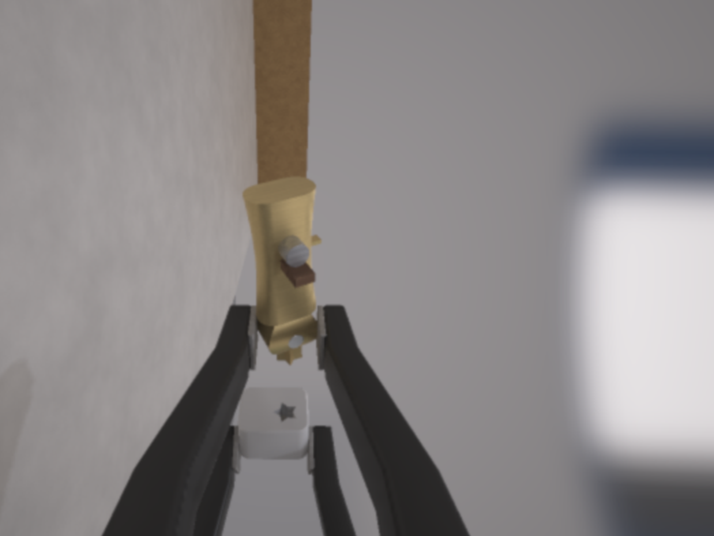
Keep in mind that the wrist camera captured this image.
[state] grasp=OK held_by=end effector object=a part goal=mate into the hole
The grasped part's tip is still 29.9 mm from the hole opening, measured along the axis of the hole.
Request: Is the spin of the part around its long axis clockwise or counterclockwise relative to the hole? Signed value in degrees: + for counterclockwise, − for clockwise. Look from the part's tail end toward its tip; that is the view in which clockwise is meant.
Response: 24.3
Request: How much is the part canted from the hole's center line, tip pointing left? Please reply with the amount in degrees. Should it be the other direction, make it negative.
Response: -2.6
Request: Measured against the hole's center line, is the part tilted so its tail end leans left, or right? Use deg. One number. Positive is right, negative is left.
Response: -2.6
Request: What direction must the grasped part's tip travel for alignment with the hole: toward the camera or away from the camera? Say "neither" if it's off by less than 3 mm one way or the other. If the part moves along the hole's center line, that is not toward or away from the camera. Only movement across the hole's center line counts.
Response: neither
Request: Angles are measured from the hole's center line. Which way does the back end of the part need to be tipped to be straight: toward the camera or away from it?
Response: The back end needs to be tipped away from the camera.
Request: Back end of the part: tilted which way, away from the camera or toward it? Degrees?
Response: Toward the camera, 5.3°
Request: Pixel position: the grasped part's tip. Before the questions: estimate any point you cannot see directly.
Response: (289, 356)
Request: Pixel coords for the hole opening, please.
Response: (285, 412)
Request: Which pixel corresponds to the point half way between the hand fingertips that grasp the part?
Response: (287, 322)
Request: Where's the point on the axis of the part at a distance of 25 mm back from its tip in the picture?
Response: (285, 301)
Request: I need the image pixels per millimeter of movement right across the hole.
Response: 2.6
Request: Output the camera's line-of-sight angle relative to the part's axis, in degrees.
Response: 42.5
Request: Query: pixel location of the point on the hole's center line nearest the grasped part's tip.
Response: (285, 353)
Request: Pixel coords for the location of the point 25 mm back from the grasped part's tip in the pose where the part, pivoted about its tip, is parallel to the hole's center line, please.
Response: (289, 296)
